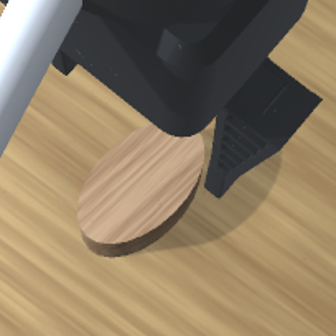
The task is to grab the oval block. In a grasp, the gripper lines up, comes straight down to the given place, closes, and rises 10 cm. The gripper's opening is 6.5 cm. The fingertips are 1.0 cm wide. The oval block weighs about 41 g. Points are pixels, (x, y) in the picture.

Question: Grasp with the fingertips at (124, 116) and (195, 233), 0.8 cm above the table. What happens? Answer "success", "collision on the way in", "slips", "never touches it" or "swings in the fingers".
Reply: success
